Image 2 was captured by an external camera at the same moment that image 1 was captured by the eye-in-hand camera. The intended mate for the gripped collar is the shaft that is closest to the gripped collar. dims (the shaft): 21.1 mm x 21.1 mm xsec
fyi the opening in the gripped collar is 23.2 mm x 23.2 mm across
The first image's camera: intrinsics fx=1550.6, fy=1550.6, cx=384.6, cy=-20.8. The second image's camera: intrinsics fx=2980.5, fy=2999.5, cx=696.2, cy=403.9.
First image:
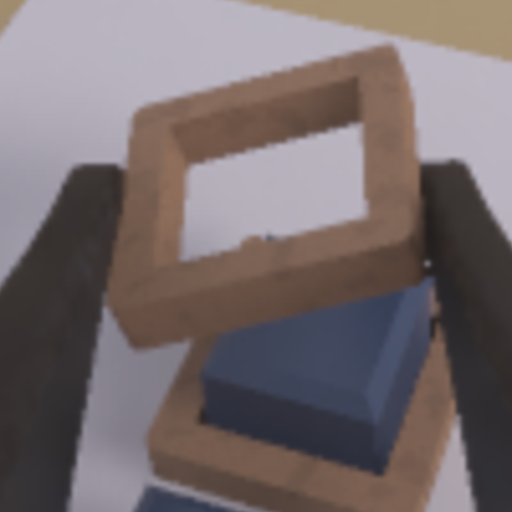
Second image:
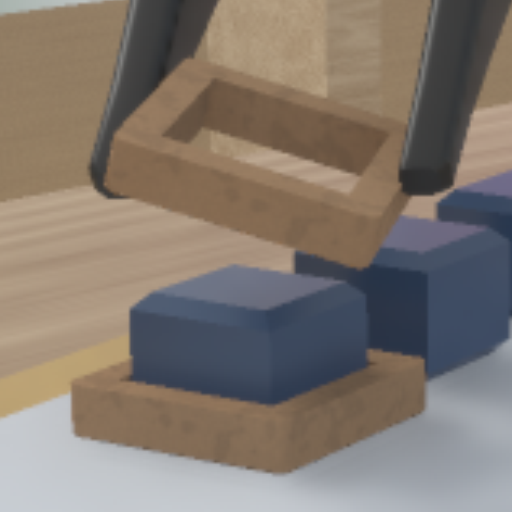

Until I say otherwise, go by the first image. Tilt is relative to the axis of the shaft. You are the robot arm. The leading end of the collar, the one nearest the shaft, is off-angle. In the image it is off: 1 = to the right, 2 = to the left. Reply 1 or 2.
1
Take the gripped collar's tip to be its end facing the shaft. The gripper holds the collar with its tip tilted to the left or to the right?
The tip is tilted to the right.
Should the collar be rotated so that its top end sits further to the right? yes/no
yes
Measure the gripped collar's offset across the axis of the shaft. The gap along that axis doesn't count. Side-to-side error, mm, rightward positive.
-4 mm
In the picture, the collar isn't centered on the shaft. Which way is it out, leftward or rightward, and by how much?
Leftward, 4 mm
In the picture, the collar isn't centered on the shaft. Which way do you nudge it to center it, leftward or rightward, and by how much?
Rightward, 4 mm
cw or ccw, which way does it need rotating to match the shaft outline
cw
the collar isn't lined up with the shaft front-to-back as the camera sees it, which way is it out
back, away from the camera
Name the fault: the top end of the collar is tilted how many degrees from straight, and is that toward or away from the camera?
8 degrees away from the camera
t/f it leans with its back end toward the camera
false
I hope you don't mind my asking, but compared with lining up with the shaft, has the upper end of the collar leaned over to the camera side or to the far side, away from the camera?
Far side
